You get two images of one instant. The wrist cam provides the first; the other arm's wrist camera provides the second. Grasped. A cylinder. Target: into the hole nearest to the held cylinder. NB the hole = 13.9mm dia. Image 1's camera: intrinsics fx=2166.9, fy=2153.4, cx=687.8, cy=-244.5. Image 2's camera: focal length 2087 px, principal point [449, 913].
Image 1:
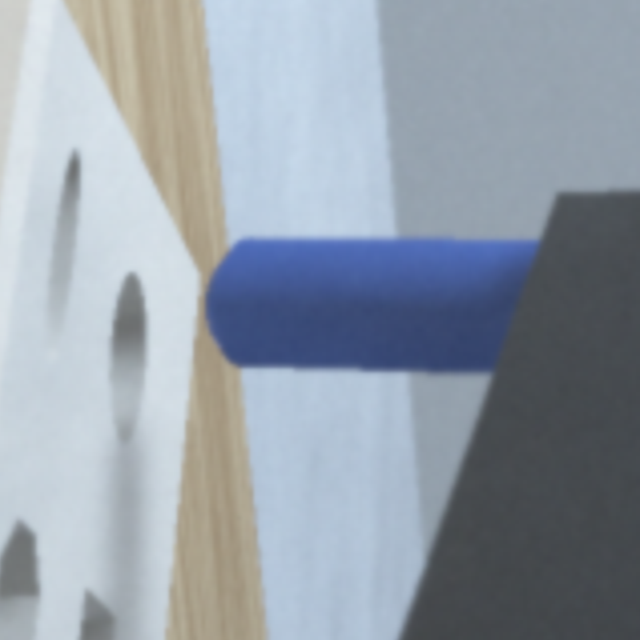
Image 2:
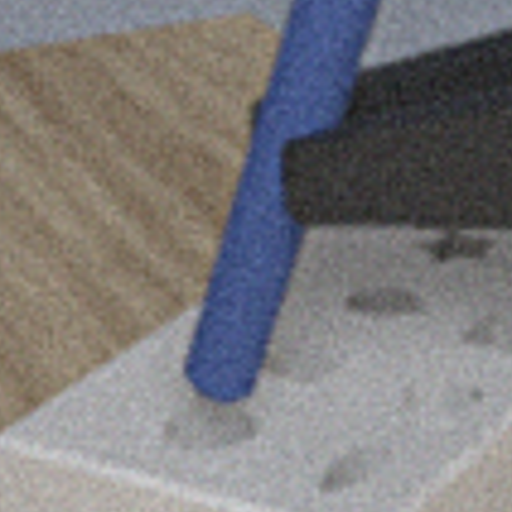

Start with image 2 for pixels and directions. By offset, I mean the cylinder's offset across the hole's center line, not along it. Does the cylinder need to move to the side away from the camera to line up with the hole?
Yes

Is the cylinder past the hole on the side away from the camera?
No

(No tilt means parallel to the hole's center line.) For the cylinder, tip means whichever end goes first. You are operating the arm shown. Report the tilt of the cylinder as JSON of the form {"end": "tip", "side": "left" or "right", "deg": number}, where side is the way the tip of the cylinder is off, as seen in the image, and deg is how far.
{"end": "tip", "side": "left", "deg": 19}

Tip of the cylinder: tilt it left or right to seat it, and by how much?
Right by 19°

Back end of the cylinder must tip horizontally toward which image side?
Left

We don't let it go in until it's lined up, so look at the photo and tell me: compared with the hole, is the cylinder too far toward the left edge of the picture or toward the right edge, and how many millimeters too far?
Toward the right edge, 1 mm

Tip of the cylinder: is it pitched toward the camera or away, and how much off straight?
Away, 4°
